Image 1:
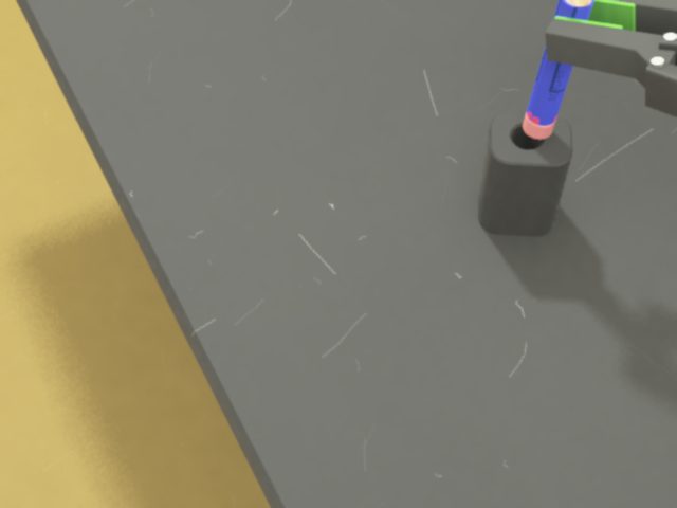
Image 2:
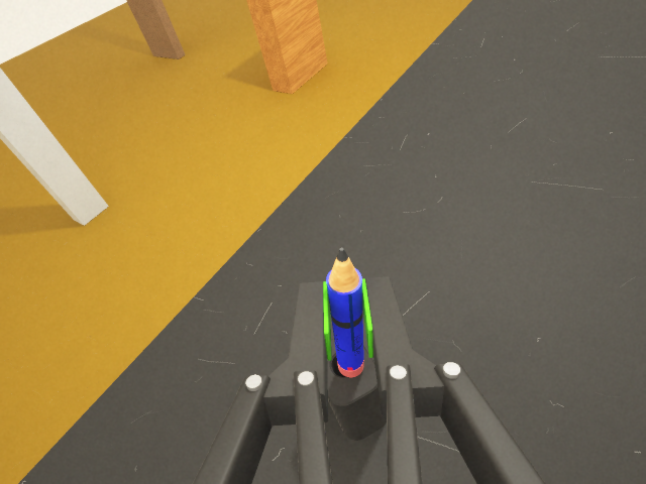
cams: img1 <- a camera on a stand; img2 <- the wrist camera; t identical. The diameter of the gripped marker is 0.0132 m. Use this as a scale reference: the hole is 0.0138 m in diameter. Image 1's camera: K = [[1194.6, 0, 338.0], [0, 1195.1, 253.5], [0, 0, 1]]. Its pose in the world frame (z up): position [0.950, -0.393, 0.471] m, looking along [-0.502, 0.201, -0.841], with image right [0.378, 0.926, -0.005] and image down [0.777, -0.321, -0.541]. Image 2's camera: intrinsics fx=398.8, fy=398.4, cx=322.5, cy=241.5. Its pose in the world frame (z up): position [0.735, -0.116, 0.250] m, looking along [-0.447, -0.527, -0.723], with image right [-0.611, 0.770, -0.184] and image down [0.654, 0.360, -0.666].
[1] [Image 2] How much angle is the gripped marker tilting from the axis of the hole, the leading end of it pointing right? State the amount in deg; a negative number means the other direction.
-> -5
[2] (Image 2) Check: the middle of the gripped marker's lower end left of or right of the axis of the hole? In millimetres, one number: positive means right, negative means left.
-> 3
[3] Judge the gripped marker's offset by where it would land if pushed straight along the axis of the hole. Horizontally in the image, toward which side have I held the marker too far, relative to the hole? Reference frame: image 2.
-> The right.
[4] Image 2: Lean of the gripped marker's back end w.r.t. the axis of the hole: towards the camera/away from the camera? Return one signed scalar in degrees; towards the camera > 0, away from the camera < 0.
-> 3
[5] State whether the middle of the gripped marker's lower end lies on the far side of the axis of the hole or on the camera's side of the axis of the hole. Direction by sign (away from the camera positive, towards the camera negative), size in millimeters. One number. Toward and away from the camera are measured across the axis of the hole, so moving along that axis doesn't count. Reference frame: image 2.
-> -3
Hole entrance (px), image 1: (527, 136)
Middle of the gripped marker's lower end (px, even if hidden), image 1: (537, 129)
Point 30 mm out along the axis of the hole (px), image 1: (536, 91)
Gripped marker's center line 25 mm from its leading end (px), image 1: (549, 89)
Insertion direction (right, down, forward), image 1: [0.00, 0.54, 0.84]
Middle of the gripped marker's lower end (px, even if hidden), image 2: (350, 365)
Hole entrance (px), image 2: (344, 363)
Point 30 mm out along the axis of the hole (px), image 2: (335, 334)
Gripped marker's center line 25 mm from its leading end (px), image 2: (349, 343)
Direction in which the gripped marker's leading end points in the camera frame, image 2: [0.09, 0.65, 0.76]
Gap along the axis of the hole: 2 mm
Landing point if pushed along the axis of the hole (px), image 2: (351, 367)
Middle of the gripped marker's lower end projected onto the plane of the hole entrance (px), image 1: (536, 132)
